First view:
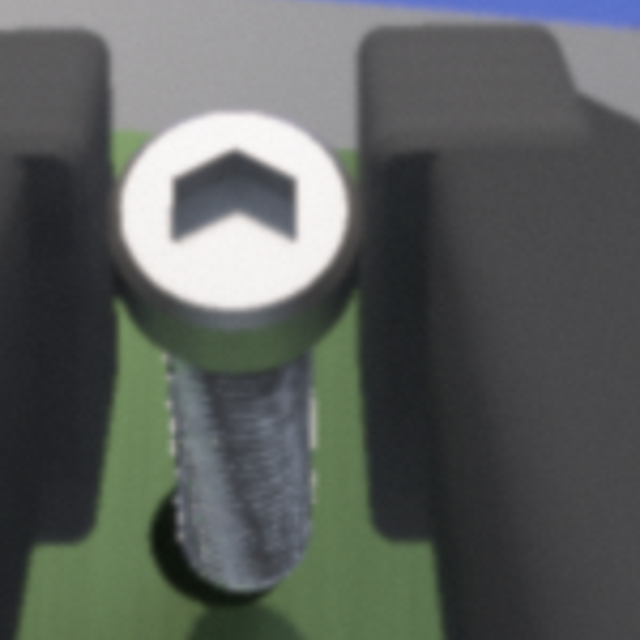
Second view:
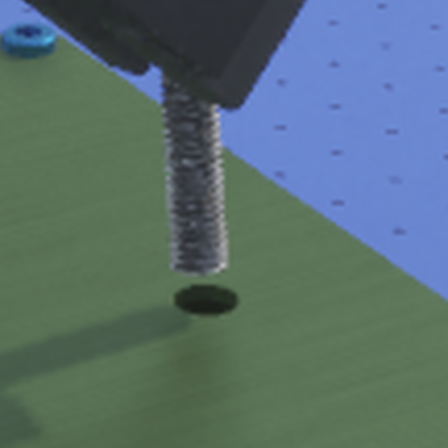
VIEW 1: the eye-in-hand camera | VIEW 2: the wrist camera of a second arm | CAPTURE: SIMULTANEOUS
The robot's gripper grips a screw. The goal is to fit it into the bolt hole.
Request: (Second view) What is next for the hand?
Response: Swing the screw's tail end 4.7 degrees right and 7.4 degrees towards the camera, pivoting on its bottom. Shift the screw 1 mm right and 1 mm away from the camera. Then push it straight in.
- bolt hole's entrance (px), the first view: [220, 540]
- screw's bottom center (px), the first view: [246, 532]
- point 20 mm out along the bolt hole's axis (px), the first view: [284, 347]
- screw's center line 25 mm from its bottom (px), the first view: [235, 264]
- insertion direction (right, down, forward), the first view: [-0.13, 0.49, 0.86]
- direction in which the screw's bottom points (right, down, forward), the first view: [0.02, 0.50, 0.87]
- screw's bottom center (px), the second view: [199, 266]
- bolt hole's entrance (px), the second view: [206, 300]
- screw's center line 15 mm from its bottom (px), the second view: [191, 124]
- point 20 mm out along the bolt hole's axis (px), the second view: [212, 121]
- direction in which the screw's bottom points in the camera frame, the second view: [0.05, 0.94, 0.33]
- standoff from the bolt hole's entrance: 4 mm
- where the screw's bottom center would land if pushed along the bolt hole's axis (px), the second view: [197, 305]
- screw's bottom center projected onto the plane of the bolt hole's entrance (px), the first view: [233, 569]
